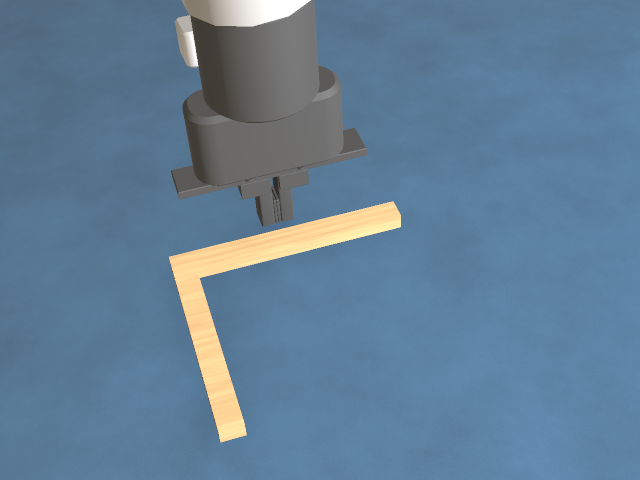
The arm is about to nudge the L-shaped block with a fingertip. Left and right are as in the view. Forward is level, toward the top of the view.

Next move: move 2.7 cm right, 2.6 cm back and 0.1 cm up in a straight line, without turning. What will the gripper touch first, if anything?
The L-shaped block
